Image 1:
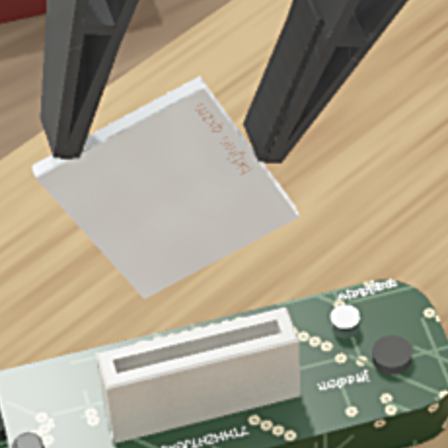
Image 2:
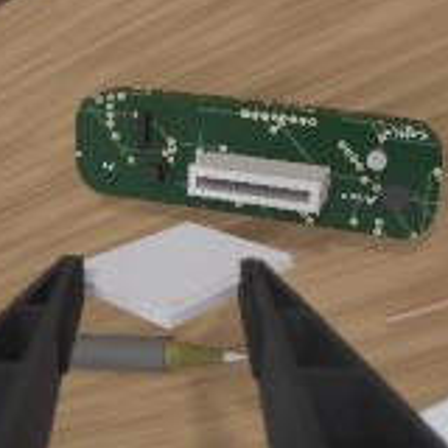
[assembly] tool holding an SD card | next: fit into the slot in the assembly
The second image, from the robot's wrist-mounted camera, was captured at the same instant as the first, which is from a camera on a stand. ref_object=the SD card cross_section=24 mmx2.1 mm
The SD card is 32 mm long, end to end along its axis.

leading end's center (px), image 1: (220, 253)
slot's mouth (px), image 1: (197, 346)
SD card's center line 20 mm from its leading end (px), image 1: (157, 176)
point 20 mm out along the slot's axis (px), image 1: (190, 258)
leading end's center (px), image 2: (238, 242)
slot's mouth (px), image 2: (252, 189)
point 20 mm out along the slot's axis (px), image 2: (225, 218)
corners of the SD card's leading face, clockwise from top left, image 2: (188, 221), (293, 255), (292, 266), (188, 231)
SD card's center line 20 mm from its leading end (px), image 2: (163, 274)
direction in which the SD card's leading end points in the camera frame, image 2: [0.71, -0.27, 0.66]
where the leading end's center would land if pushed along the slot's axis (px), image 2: (267, 205)
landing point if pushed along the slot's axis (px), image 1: (227, 356)
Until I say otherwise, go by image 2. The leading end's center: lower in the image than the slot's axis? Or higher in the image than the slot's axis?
lower
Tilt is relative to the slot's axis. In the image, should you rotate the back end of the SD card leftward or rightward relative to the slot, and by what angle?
Rightward, 22°
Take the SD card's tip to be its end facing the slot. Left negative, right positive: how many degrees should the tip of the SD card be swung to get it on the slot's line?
-22°
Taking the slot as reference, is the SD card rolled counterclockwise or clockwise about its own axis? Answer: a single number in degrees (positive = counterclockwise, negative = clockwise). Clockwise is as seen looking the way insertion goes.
1
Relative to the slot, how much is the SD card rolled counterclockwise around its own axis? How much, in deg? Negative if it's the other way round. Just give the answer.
1
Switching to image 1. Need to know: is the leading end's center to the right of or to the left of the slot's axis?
right
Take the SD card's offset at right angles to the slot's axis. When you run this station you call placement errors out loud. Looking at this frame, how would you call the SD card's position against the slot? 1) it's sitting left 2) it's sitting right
2
